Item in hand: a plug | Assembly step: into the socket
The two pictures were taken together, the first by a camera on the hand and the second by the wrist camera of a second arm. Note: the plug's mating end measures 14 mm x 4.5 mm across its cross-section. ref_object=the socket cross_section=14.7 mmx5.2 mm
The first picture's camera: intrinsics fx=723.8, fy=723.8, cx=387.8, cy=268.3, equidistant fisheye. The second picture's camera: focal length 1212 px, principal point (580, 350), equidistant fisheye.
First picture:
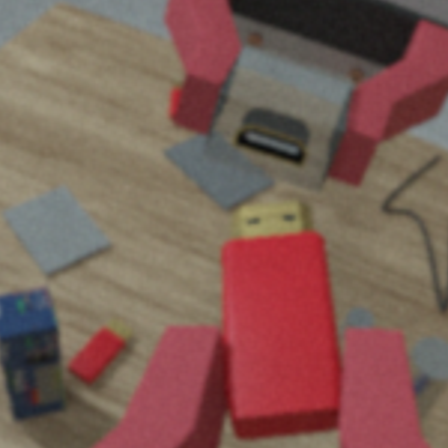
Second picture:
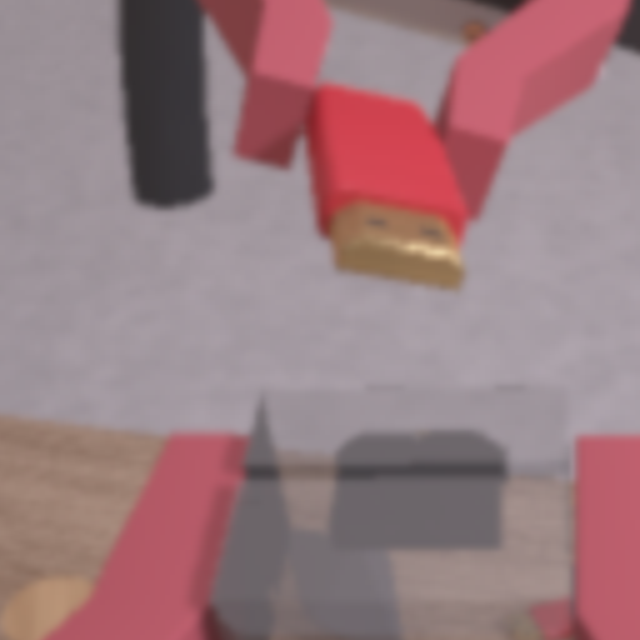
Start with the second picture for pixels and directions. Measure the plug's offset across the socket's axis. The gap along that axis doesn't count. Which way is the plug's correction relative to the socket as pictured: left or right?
Right

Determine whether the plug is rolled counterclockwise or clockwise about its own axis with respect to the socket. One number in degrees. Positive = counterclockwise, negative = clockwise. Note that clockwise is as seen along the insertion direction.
20

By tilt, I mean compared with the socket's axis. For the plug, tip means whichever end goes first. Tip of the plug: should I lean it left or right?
Left.

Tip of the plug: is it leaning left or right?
Right.

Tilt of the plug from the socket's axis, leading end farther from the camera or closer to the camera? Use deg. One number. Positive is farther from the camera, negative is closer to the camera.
-5

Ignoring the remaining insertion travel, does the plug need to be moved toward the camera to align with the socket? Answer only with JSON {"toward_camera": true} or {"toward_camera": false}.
{"toward_camera": false}

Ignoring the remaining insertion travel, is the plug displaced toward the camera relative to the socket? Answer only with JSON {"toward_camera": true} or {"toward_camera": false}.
{"toward_camera": true}
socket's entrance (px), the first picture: (271, 144)
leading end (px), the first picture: (271, 212)
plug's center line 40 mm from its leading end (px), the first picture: (286, 410)
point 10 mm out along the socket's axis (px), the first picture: (263, 171)
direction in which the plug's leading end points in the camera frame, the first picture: [-0.16, -0.74, 0.66]
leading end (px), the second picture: (403, 264)
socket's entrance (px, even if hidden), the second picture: (420, 457)
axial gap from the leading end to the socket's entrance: 26 mm
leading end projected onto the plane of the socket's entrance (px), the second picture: (379, 428)
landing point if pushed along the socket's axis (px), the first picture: (291, 135)
